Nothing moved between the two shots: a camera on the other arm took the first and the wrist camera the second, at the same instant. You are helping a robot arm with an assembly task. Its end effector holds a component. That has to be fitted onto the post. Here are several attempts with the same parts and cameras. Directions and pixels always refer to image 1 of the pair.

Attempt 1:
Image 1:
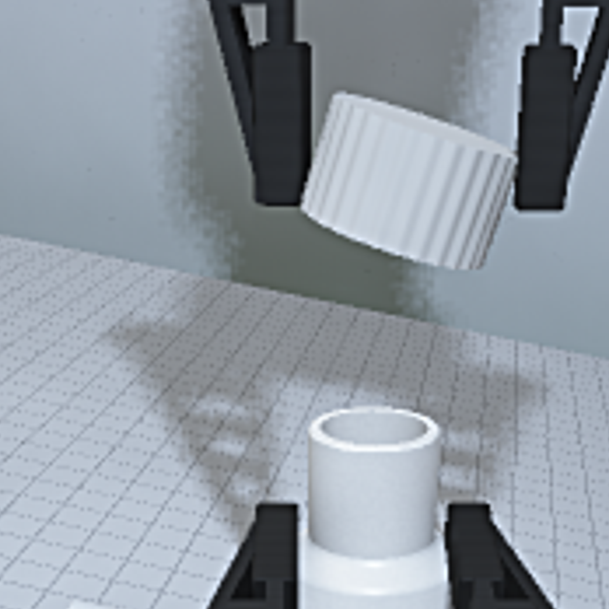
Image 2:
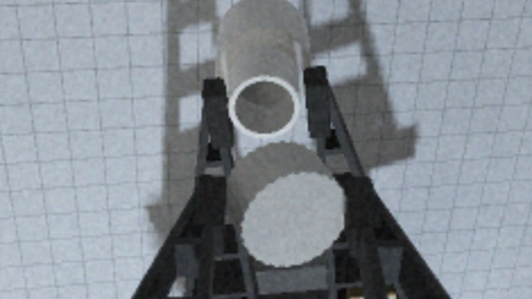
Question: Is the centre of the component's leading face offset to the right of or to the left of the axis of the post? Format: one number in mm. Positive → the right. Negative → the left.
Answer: 2
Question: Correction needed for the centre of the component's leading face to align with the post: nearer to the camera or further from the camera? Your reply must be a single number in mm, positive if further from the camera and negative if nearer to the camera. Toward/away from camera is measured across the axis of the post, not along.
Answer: 6
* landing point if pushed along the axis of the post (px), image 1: (386, 441)

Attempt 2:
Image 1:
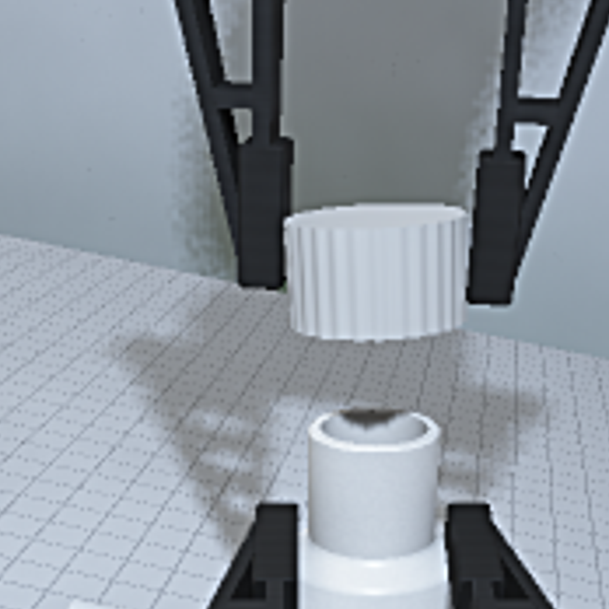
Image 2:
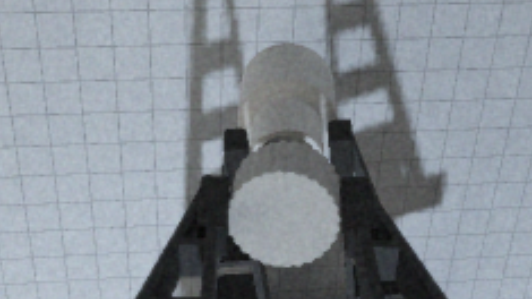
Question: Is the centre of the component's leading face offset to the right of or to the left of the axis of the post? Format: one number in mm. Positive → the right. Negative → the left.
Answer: 0
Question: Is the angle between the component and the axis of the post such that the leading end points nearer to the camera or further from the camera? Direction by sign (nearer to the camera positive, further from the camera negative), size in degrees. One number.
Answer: 2
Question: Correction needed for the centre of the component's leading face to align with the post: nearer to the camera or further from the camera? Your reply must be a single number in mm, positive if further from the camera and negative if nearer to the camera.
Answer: -2
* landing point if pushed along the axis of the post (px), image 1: (375, 423)

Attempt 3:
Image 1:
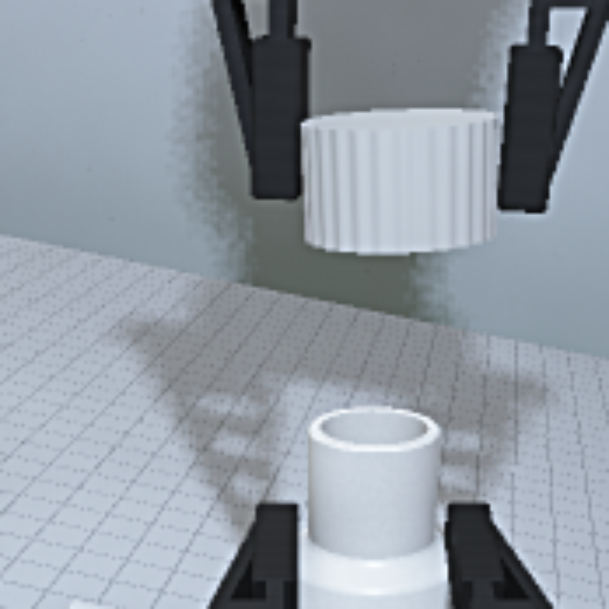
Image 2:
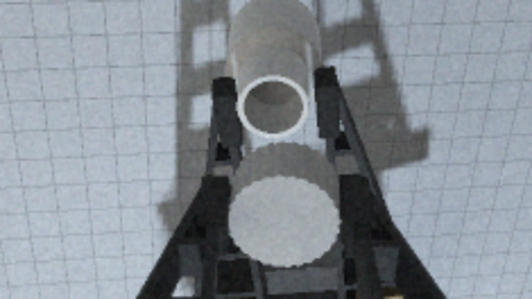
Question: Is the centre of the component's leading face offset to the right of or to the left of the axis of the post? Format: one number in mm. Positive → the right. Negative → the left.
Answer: 3
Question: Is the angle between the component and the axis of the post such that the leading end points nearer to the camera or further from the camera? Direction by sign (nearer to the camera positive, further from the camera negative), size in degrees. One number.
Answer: 0
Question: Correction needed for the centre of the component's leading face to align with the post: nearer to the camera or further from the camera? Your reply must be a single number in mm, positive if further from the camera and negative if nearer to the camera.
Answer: 6
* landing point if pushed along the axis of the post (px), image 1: (395, 441)
